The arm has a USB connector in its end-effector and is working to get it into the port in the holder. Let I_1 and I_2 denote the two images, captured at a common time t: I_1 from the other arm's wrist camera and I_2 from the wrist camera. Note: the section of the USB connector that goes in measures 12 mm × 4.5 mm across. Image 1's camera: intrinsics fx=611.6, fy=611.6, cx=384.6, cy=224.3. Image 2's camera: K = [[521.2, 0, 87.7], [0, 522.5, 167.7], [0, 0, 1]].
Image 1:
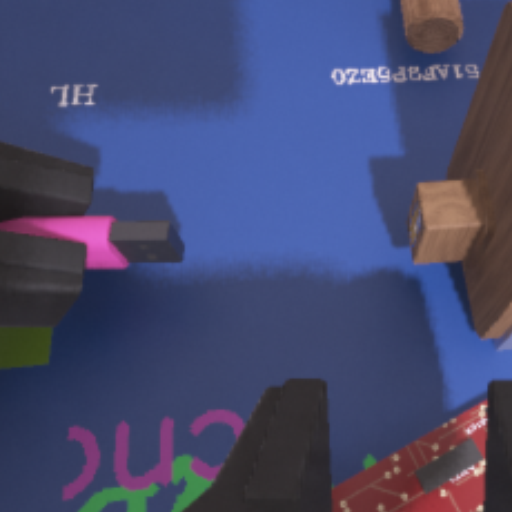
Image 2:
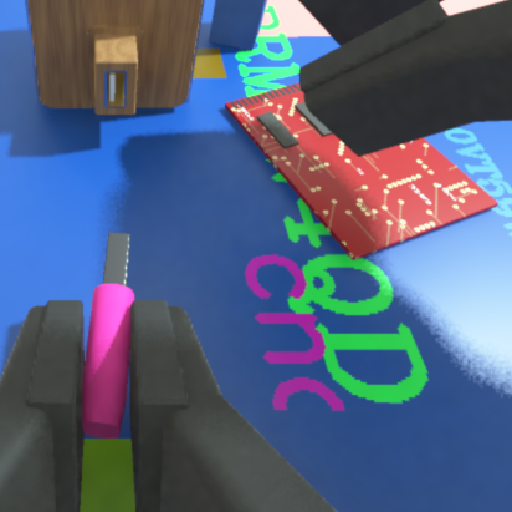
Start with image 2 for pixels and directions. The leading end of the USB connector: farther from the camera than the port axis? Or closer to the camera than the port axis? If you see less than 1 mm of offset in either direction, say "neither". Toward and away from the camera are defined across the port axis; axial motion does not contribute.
neither

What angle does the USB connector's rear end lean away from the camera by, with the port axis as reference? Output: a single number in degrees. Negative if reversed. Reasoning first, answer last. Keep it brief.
Tip at [119, 246]
30 mm back along its center line: [104, 394]
If it were straight, that would be at [122, 391]
The difference has a component of 4.5 px farther from the camera
At about 2.01 px/mm, that's 4.5 / 2.01 = 2.2 mm
Its rear end leans asin(2.2 / 30) = 4° that way, so its tip points closer to the camera
Answer: 4

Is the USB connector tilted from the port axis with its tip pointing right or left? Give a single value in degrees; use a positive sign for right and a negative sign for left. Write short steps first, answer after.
Tip at [119, 246]
30 mm back along its center line: [104, 394]
If it were straight, that would be at [122, 391]
The difference has a component of 18.1 px left
At about 5.65 px/mm, that's 18.1 / 5.65 = 3.2 mm
Its rear end leans asin(3.2 / 30) = 6° that way, so its tip points right
Answer: 6

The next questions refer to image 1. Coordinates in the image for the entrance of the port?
[414, 225]

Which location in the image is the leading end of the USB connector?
[176, 242]

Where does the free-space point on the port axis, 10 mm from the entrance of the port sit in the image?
[371, 228]

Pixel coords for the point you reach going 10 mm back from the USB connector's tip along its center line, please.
[129, 242]

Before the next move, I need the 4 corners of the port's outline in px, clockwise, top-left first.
[417, 202], [420, 222], [412, 246], [409, 227]

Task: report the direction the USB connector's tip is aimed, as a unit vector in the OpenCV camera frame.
[1.00, -0.01, 0.03]

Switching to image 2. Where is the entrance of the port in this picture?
[115, 90]

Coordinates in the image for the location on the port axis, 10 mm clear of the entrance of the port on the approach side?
[116, 113]

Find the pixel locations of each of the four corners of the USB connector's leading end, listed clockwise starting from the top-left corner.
[108, 231], [130, 233], [128, 260], [108, 259]

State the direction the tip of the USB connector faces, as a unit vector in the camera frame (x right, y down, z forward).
[0.12, -0.79, 0.60]

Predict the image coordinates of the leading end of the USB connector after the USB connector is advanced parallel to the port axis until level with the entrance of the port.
[115, 90]

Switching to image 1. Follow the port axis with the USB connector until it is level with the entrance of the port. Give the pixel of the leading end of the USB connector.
[414, 225]

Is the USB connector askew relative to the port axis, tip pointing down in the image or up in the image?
Down

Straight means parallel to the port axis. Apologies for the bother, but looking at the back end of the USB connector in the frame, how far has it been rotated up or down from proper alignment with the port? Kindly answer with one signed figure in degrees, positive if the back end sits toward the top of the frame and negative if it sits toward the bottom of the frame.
+3°

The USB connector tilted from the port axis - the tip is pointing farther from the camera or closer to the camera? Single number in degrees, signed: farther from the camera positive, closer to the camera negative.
-7
